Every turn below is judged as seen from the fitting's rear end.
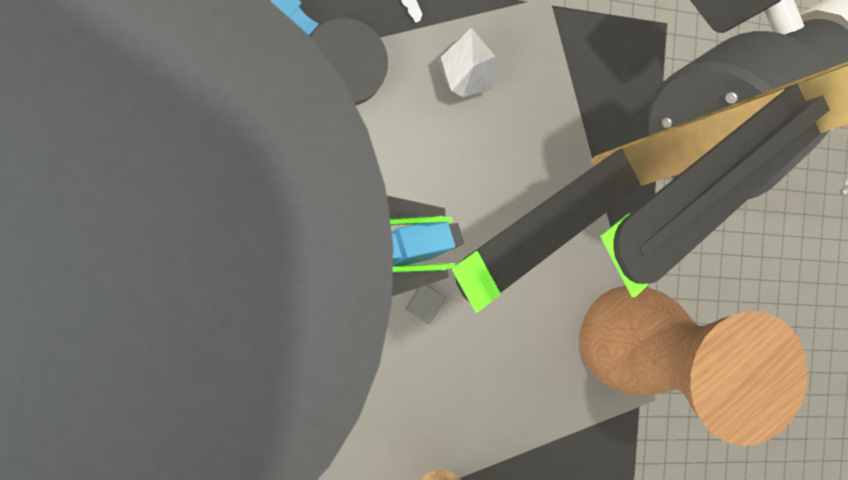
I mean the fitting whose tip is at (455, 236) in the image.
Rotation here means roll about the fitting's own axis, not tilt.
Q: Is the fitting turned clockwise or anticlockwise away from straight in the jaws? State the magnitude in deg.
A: 14 degrees anticlockwise
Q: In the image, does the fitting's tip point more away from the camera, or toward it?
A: away
